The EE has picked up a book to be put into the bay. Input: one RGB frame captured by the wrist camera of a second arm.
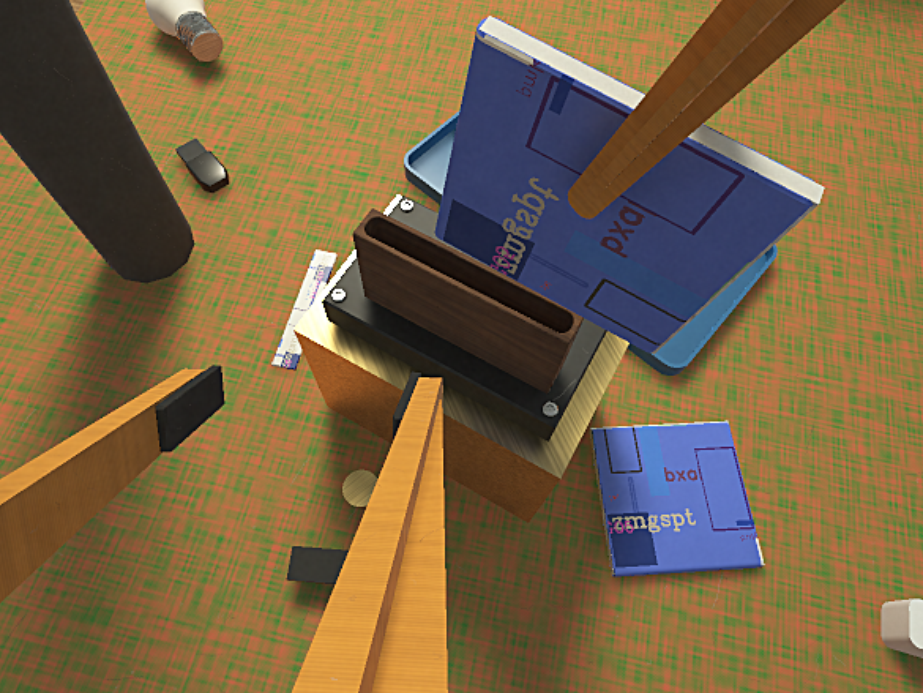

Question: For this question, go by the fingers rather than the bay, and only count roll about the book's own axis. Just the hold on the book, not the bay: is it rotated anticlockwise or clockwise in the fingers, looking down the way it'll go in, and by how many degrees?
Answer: Anticlockwise, 17°

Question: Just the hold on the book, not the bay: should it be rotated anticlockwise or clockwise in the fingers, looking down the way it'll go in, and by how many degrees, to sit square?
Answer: Clockwise, 17°

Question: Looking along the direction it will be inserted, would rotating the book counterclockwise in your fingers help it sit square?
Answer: No

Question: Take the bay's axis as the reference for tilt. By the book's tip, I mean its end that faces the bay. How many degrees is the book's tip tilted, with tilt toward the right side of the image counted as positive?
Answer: -7°

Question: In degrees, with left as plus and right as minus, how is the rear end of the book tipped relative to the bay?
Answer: -7°

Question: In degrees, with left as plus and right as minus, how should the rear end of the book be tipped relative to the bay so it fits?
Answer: +7°

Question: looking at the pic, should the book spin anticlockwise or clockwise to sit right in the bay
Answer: clockwise

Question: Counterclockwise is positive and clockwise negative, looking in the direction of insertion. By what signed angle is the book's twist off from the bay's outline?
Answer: +2°

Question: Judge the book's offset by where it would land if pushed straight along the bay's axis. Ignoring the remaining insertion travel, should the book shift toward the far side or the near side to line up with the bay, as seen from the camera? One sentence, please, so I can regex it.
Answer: It should shift toward the far side.

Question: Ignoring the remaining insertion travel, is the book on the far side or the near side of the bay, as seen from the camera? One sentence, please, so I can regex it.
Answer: It is on the near side.

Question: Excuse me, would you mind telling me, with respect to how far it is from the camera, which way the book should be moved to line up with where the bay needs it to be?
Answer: Farther from the camera

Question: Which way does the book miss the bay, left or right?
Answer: right
